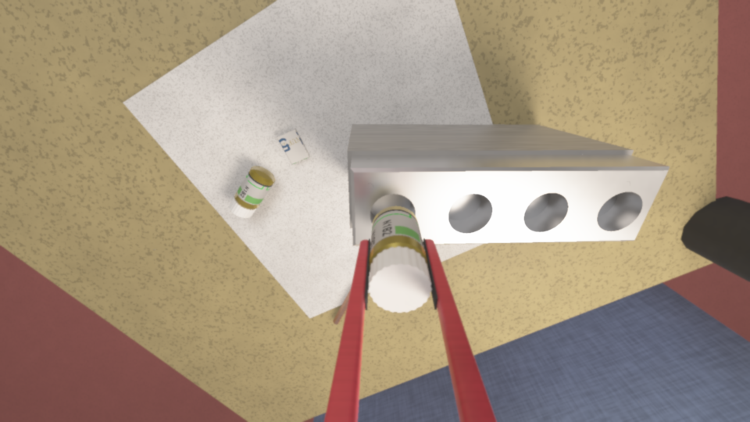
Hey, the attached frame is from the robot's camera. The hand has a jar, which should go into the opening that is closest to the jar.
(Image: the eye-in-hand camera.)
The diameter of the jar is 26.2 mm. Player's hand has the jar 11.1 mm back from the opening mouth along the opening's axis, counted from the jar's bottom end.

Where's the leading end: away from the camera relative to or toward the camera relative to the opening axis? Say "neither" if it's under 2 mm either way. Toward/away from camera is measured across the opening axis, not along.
neither

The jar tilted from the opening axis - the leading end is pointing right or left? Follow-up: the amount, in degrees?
Right, 4°

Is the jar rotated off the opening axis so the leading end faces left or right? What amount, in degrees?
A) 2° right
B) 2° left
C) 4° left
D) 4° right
D

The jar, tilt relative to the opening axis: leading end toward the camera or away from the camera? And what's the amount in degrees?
Away, 1°

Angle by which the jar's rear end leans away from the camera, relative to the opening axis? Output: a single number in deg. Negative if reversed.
-1

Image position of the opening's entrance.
(392, 215)

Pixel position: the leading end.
(395, 225)

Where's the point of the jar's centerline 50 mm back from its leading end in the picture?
(399, 284)

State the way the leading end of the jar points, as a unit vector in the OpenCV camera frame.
[0.03, -0.43, 0.90]

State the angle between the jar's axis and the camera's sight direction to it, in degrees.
29°
